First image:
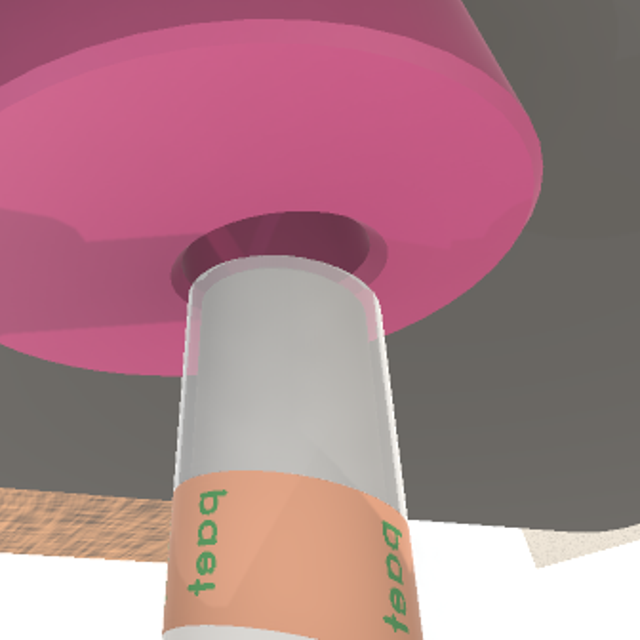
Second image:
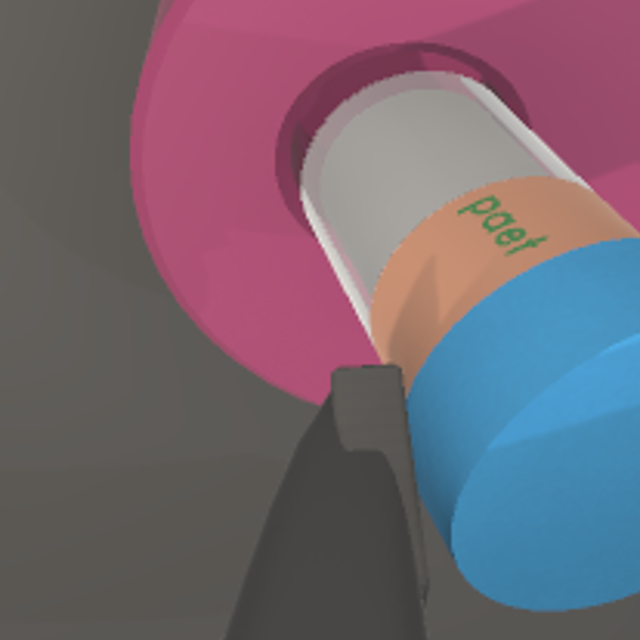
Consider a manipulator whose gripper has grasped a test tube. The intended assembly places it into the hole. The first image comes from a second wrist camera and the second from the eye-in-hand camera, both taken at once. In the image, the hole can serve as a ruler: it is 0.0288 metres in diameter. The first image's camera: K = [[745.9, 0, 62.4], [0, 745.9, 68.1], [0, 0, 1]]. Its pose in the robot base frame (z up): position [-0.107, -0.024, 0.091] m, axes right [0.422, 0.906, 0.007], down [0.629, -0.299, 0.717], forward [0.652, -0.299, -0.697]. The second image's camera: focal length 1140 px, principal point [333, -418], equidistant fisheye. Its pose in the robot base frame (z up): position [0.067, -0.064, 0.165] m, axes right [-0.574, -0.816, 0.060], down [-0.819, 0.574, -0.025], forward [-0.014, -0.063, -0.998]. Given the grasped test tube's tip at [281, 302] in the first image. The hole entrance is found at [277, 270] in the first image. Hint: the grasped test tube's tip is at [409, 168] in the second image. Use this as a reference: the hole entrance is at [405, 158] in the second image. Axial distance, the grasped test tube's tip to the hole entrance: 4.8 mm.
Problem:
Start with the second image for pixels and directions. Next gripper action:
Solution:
Tilt the test tube's back end 11° left and 3° toward the camera, pivoting on its tip. Move the test tube 1.1 mm away from the camera. Then slide it straight in.
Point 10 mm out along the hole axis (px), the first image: [291, 332]
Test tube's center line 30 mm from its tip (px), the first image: [286, 523]
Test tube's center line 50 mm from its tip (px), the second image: [595, 410]
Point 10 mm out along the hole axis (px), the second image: [415, 196]
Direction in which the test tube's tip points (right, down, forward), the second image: [-0.26, 0.02, 0.97]
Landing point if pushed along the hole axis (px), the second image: [404, 151]
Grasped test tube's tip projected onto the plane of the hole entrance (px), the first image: [274, 273]

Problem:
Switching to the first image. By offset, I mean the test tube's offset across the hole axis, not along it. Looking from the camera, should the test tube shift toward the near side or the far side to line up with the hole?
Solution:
Near side

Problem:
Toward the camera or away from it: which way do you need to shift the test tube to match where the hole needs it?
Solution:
Toward

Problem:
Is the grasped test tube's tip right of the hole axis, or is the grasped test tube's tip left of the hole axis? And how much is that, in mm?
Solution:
Left, 0.4 mm

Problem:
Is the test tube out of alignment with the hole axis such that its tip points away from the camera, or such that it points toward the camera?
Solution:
Away

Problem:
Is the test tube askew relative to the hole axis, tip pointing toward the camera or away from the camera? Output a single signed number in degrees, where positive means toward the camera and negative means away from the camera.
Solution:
-6
